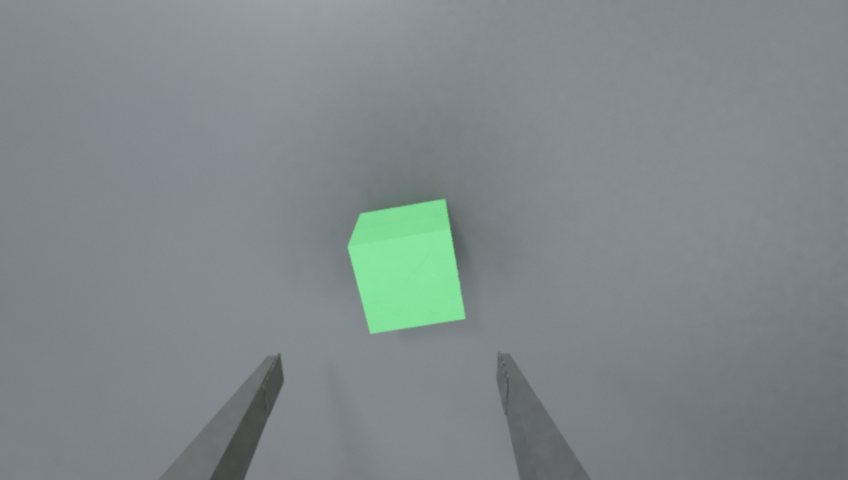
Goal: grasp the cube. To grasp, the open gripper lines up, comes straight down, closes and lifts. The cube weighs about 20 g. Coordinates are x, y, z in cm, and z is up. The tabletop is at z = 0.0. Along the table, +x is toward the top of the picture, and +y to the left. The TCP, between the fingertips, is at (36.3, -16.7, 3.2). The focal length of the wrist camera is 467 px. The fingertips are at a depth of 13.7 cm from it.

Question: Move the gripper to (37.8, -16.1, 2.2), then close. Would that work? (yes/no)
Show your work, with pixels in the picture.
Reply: Open fingertips: (265, 304) and (474, 303)
Their height above the table: 2.2 cm
Way in: clear.
The fingers overlap it by 0.6 cm from their tips.
Width at the pads: 2.7 cm
Once gripped, the pads press on it head-on.
Weight: about 20 g
Center of mass: (409, 262), 1.0 cm horizontally from the middle of where it's gripped
The pads can hold that.
Answer: yes

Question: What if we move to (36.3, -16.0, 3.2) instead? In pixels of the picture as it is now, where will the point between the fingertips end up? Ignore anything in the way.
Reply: (364, 366)

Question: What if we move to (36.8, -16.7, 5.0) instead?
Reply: (384, 389)

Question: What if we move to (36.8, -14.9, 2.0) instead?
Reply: (334, 329)

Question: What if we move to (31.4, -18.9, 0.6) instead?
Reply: (455, 428)

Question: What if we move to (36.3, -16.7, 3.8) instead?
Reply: (388, 377)
